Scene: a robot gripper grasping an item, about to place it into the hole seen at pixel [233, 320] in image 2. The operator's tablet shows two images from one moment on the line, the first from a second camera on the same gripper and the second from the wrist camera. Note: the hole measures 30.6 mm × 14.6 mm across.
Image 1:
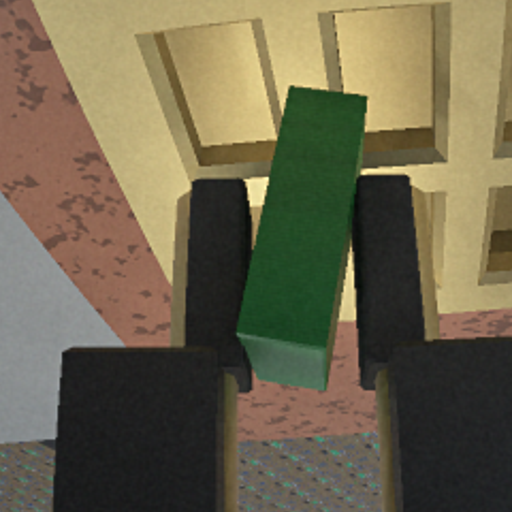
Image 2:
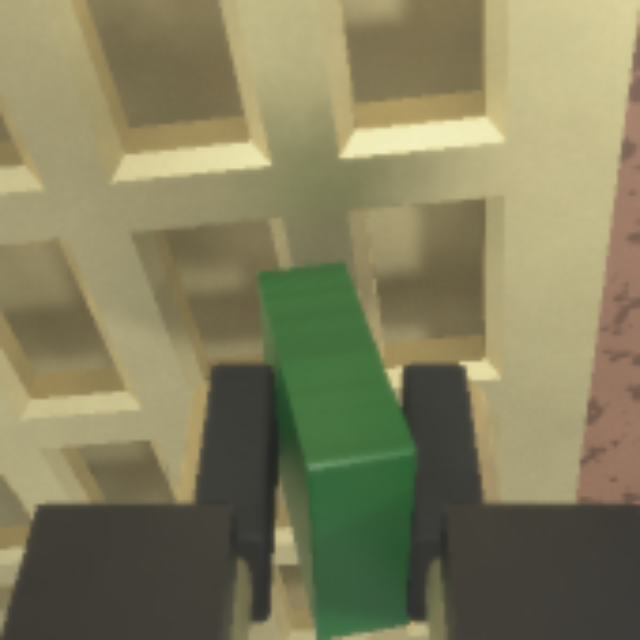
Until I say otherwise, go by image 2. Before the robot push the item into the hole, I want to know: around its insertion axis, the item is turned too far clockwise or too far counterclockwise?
Too far clockwise
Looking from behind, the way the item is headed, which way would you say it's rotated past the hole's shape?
Clockwise.
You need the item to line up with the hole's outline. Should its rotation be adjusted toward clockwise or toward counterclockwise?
It should be adjusted toward counterclockwise.
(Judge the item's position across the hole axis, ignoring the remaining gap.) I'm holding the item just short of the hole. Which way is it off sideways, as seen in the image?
Right.
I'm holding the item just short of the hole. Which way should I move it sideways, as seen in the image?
Left.
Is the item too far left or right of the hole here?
right
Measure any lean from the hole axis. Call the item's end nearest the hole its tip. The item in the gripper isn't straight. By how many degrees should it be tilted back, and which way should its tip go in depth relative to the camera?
14°, tip toward the camera
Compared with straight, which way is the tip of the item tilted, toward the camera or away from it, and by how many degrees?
Away from the camera, 14°
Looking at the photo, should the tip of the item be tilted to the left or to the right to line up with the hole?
To the right.
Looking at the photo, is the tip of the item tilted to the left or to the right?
To the left.
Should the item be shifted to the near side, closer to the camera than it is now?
No
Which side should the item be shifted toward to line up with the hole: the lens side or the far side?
the far side
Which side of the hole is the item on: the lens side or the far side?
the lens side
